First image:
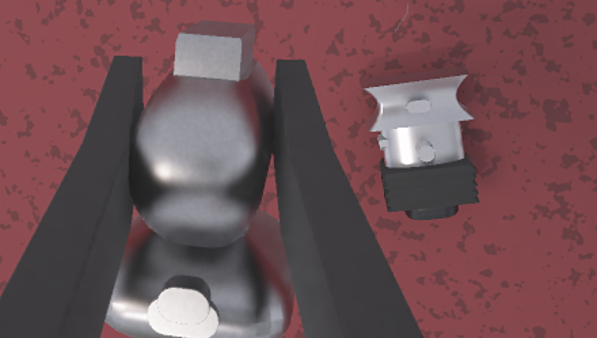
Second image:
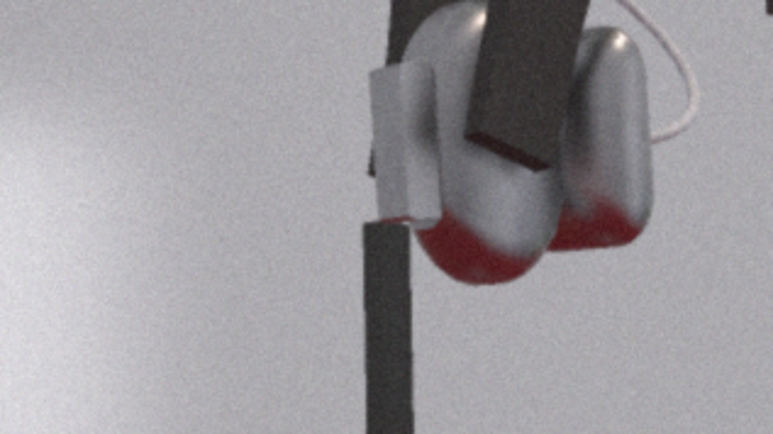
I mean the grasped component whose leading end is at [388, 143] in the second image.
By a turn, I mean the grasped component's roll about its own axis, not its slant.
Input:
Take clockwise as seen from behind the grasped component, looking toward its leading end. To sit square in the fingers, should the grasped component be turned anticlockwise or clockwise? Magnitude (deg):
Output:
clockwise, 8°
